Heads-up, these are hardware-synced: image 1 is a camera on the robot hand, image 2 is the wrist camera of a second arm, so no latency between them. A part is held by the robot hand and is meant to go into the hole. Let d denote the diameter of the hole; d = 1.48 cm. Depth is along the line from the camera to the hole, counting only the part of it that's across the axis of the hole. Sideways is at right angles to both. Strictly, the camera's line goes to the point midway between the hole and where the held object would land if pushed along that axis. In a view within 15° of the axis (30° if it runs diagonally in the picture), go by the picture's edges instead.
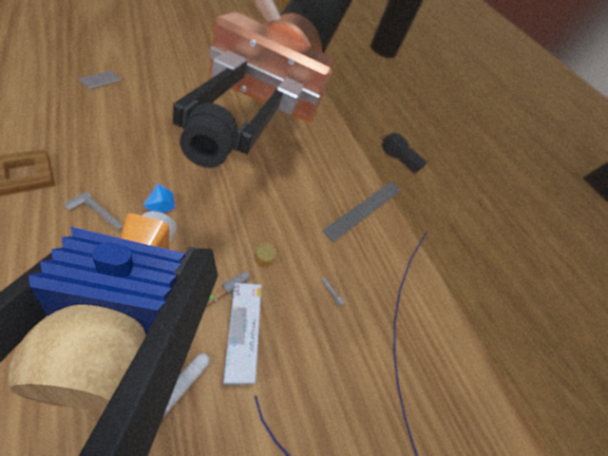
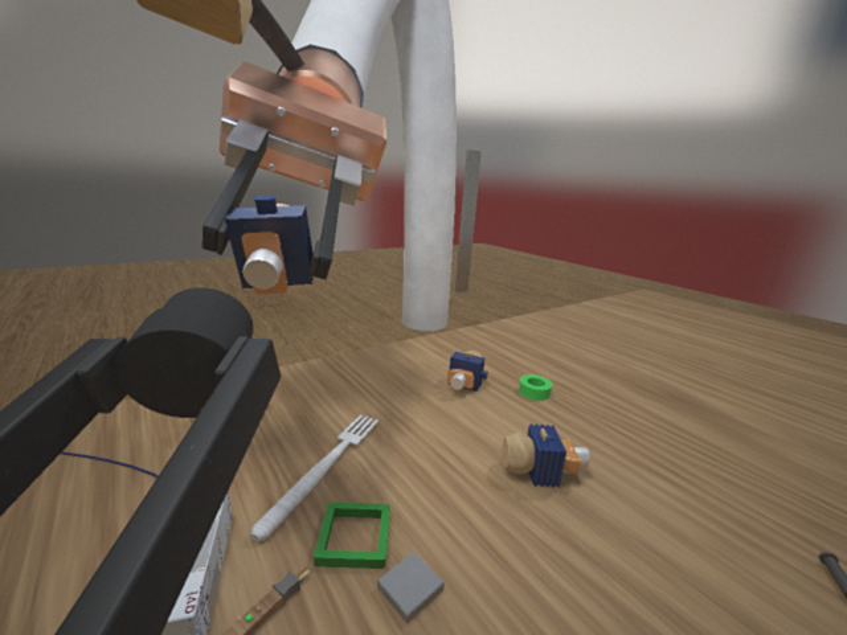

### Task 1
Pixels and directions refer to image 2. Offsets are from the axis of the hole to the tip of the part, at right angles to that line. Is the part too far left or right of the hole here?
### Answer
right
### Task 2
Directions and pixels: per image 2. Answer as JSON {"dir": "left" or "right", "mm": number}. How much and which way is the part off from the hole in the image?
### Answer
{"dir": "right", "mm": 8.3}
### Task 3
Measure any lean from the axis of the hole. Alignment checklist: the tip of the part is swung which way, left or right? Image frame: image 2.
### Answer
left
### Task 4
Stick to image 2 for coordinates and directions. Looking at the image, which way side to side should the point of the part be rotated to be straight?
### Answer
Right
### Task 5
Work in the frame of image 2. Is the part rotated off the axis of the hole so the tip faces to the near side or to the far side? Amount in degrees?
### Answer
0°
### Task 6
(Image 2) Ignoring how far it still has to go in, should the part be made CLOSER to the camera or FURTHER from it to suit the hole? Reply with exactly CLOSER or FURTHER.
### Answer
CLOSER
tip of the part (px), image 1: (159, 223)
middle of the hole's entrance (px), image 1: (204, 147)
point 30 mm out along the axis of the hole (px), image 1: (187, 181)
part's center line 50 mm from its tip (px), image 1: (91, 346)
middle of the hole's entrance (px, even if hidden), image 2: (208, 324)
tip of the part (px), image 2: (260, 274)
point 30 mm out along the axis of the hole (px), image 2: (232, 279)
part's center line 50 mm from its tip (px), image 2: (280, 234)
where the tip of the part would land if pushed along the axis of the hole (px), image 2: (232, 345)
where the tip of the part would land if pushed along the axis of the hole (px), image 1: (193, 157)
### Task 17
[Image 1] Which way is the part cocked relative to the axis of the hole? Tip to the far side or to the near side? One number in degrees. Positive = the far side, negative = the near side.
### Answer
-1
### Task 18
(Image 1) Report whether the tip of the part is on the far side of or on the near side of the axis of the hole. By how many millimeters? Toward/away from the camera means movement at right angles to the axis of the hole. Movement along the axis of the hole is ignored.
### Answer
far side, 9.0 mm
